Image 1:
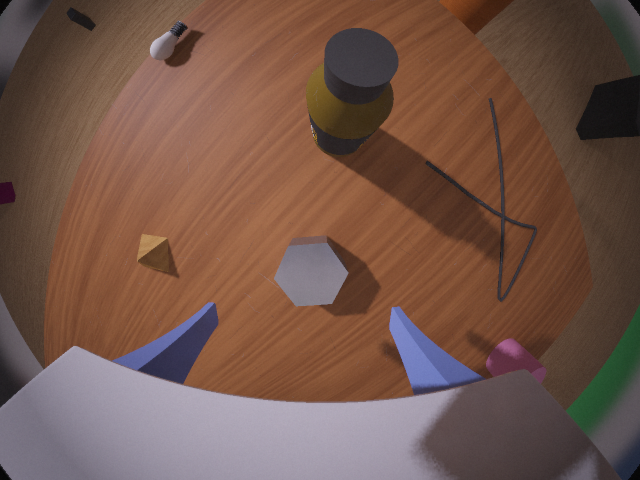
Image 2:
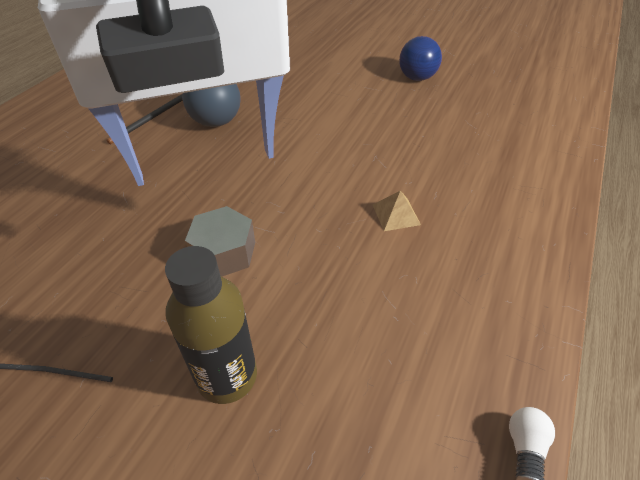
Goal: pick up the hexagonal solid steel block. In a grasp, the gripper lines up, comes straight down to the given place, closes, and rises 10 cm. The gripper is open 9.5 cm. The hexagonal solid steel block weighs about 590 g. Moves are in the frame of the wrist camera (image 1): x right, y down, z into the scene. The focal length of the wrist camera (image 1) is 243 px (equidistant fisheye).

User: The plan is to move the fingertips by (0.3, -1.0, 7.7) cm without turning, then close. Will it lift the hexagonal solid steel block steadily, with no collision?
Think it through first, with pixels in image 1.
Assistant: Open fingertips: (255, 275) and (368, 276)
Their height above the table: 2.7 cm
Way in: clear.
The fingers overlap it by 0.4 cm from their tips.
Width at the pads: 6.1 cm
Once gripped, the pads press on it head-on.
Weight: about 590 g
Center of mass: (311, 269), 0.2 cm horizontally from the middle of where it's gripped
The pads can hold that.
Answer: Yes.

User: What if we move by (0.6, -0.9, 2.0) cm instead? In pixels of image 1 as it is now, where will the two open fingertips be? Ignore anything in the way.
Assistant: (237, 290) and (390, 292)

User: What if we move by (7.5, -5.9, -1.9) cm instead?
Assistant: (361, 197) and (520, 208)
